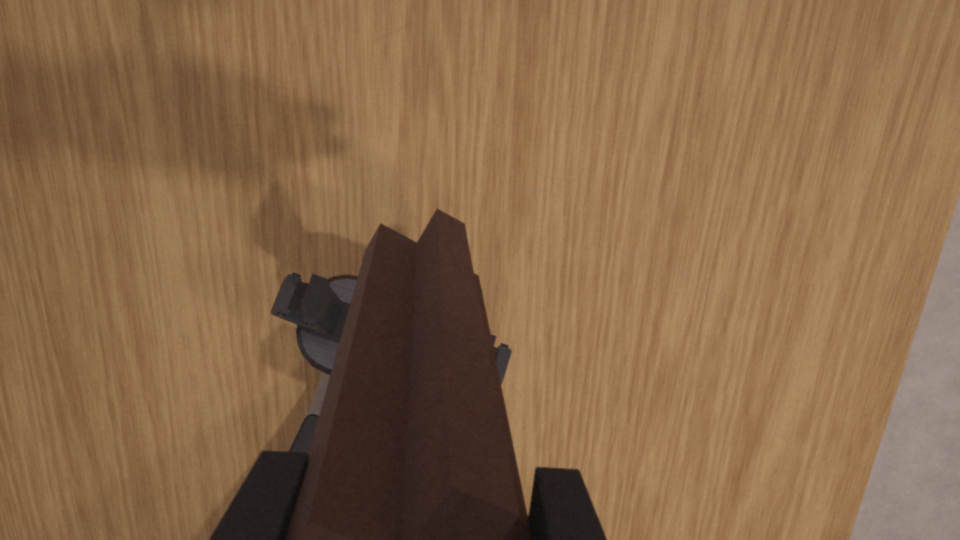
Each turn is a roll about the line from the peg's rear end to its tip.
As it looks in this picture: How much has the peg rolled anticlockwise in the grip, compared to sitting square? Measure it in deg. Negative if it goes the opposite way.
-25
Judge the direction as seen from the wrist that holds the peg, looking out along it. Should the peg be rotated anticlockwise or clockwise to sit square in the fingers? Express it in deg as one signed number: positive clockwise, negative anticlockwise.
-25
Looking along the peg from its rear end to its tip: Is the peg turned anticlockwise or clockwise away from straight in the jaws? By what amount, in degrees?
Clockwise, 25°
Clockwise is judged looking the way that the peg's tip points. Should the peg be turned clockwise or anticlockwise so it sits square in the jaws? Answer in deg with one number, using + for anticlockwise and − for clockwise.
25
